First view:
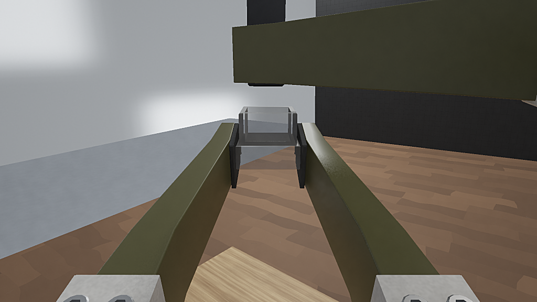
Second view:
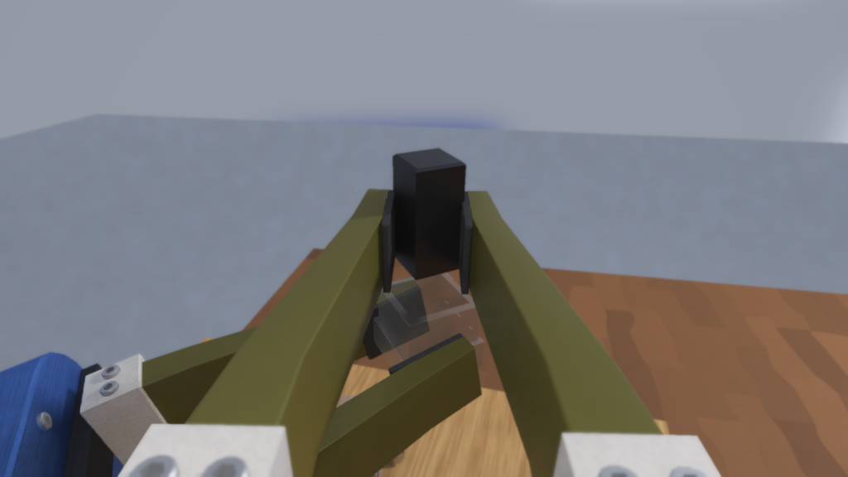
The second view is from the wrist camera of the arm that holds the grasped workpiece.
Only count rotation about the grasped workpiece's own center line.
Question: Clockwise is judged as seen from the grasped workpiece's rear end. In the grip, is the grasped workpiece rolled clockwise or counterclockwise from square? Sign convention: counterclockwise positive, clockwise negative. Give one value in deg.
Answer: 27
